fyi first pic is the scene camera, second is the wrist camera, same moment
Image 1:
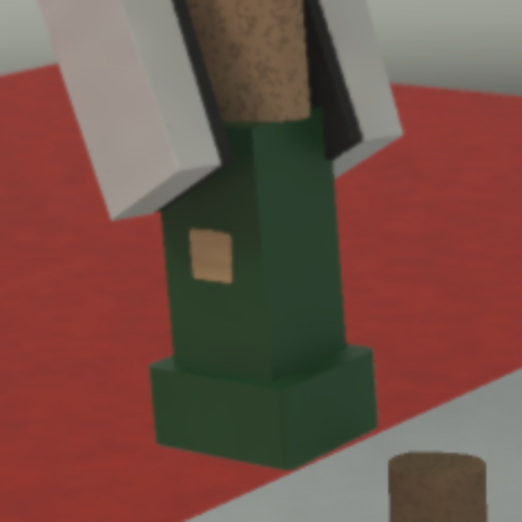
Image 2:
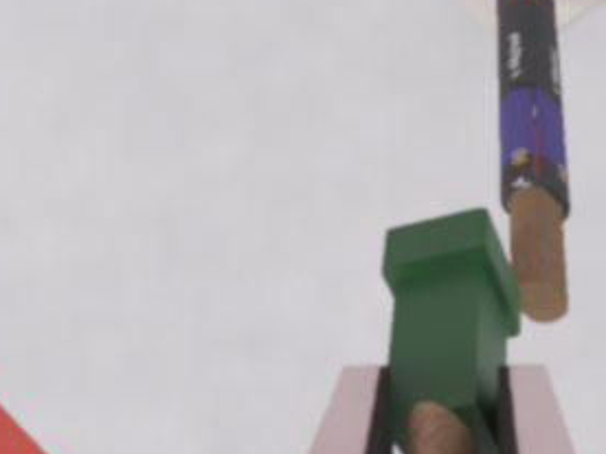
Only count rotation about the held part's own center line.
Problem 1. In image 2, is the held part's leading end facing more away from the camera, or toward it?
away
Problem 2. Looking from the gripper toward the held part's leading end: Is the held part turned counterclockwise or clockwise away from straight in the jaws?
counterclockwise
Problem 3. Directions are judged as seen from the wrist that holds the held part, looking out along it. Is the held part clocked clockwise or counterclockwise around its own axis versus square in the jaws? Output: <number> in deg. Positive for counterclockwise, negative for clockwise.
+18
